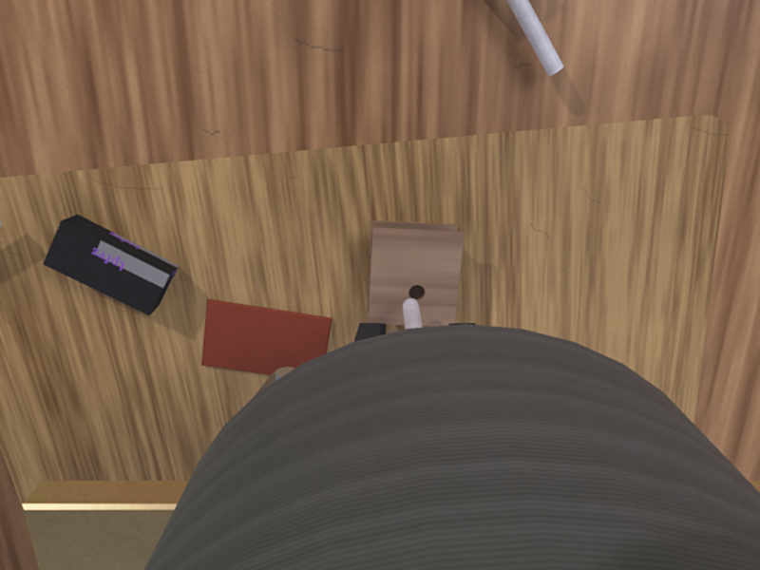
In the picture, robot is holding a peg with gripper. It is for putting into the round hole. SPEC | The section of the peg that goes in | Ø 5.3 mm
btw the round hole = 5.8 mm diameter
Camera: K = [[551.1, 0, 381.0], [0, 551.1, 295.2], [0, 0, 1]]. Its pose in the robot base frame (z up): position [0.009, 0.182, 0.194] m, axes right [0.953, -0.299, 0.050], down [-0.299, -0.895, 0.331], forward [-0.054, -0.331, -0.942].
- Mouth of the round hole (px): [416, 292]
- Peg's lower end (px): [410, 305]
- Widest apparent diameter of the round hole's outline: 17 px
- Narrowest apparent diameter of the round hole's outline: 15 px
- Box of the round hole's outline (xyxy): [408, 285, 425, 300]
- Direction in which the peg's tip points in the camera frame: [0.00, -0.34, 0.94]
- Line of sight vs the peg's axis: 21 deg
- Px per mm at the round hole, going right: 2.9
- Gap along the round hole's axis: 8 mm
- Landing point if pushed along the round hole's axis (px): [408, 297]
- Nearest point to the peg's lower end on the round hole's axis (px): [419, 301]

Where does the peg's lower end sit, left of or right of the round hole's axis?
Left

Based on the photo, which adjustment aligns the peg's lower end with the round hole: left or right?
Right

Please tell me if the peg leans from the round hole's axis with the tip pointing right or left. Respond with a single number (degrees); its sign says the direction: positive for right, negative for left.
3

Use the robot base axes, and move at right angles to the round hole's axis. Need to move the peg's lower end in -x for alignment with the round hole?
No

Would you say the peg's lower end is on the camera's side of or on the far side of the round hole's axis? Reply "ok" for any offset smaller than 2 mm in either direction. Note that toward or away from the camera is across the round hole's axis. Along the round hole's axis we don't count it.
ok

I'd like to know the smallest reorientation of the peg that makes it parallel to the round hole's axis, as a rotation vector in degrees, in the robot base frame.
[1, 3, 0]

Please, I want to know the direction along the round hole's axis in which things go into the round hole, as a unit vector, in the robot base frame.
[0.00, 0.00, -1.00]
